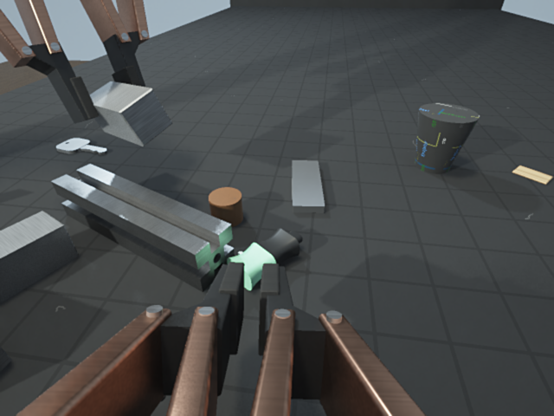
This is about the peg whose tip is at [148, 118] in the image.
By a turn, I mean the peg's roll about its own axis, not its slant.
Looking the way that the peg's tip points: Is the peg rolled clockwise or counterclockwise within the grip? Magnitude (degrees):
Clockwise, 18 degrees

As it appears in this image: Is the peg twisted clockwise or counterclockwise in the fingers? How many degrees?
Counterclockwise, 18 degrees
